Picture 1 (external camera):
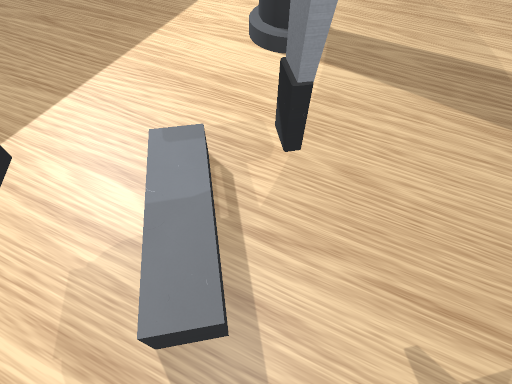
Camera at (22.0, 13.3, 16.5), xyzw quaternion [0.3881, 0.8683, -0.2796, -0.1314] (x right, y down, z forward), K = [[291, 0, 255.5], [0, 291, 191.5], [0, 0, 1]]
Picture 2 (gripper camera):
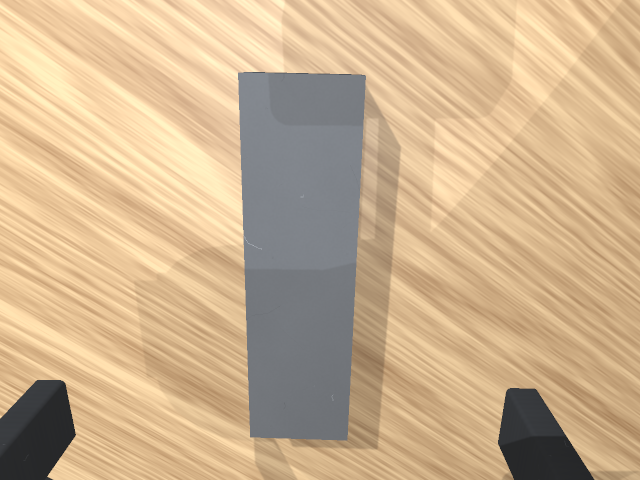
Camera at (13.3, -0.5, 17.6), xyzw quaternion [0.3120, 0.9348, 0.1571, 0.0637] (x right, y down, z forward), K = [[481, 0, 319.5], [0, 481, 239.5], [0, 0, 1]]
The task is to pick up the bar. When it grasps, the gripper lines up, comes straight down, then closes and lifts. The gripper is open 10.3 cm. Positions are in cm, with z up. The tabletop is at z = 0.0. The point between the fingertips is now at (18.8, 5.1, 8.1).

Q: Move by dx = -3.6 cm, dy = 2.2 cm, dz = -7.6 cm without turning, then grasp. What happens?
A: A finger hits the bar on the way in.
